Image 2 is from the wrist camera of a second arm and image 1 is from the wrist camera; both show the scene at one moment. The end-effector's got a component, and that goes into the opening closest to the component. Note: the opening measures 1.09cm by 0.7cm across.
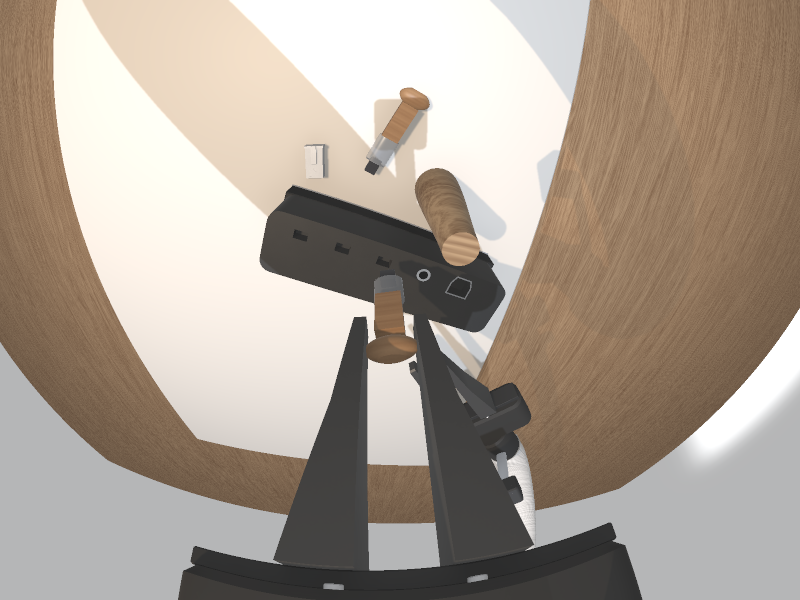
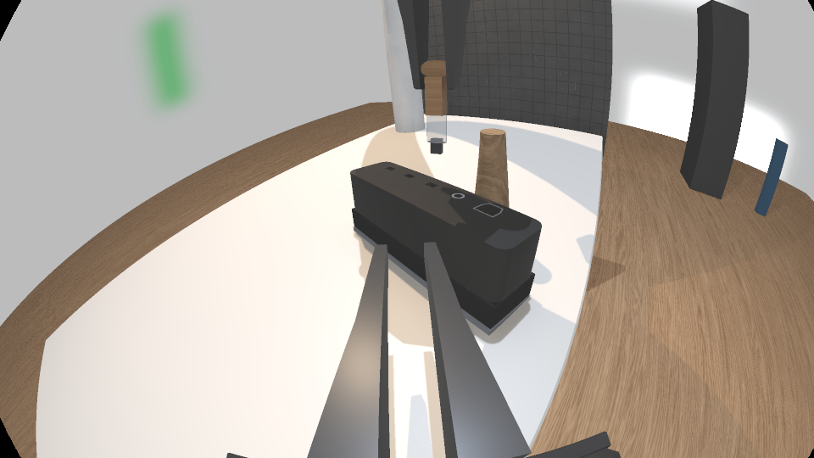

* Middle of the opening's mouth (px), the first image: [384, 262]
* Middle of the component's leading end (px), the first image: [387, 273]
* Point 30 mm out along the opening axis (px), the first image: [384, 282]
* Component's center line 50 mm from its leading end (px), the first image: [390, 319]
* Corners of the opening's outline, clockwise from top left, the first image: [378, 255], [392, 260], [389, 268], [375, 263]
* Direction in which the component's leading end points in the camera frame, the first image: [-0.06, -0.55, 0.83]
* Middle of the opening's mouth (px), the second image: [431, 184]
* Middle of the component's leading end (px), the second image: [436, 153]
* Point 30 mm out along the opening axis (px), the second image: [431, 152]
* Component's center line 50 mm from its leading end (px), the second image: [436, 95]
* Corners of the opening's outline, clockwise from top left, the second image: [424, 184], [430, 182], [438, 185], [432, 187]
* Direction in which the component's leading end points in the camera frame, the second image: [0.03, 0.86, 0.51]
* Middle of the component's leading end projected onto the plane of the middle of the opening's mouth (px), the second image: [436, 183]
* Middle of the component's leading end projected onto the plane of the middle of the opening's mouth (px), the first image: [387, 255]
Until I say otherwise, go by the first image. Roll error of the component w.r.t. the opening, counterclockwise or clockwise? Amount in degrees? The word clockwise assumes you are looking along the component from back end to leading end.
Counterclockwise, 29°
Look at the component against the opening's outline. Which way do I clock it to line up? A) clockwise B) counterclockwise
A
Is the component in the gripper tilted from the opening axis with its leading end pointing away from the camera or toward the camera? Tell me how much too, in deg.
0°
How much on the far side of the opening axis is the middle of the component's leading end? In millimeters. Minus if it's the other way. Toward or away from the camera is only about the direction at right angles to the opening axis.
-6
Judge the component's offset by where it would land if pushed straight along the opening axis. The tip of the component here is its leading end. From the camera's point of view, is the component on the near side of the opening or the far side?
The near side.
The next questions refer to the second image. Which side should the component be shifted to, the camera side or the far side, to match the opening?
The camera side, 4 mm.
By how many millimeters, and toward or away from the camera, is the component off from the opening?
4 mm away from the camera.
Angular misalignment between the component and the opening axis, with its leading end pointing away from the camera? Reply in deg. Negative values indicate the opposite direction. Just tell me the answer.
0
